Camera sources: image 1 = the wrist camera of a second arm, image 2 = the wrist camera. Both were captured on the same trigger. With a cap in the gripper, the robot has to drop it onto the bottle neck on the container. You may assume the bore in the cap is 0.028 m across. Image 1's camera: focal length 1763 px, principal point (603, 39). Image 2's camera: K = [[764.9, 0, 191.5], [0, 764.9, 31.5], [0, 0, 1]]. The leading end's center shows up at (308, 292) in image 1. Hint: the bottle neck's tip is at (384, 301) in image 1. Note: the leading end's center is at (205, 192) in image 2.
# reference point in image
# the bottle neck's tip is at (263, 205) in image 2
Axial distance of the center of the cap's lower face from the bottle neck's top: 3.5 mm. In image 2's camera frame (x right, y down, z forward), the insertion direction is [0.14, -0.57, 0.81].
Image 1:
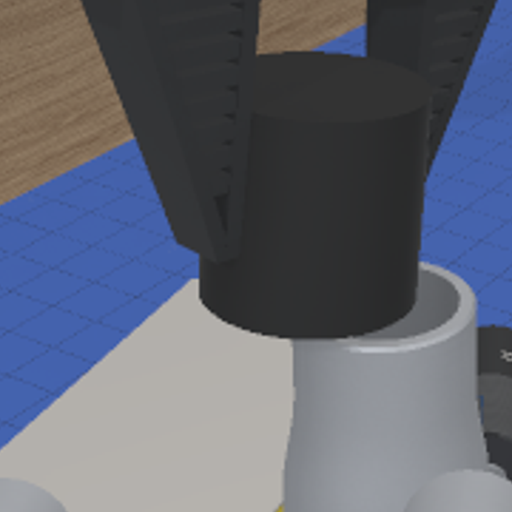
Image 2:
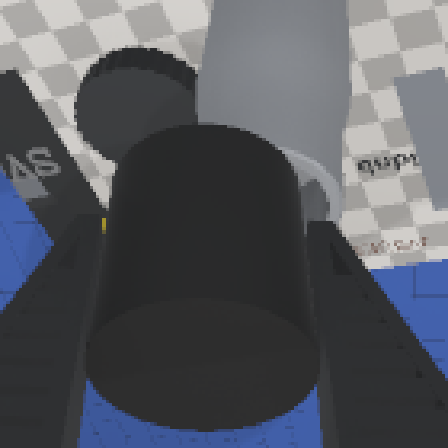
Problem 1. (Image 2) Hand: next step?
Swing the cap's rear end 6° to the left, pivoting on its leading end. Move the cap 10.1 mm to the right and 5.0 mm away from the viewer. Then push it straight on.
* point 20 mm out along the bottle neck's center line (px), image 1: (382, 178)
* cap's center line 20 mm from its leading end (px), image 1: (316, 163)
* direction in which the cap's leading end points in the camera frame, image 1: [-0.10, 0.96, 0.28]
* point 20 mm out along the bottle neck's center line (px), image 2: (255, 304)
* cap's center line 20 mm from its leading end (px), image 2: (203, 295)
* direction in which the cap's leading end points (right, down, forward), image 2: [0.03, -0.58, 0.82]
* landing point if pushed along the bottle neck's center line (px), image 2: (207, 177)
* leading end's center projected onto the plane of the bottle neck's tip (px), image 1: (309, 313)

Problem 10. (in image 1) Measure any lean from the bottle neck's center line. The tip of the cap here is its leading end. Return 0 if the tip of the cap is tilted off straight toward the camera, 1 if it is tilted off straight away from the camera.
0

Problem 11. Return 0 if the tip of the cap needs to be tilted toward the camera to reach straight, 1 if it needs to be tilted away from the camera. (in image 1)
1
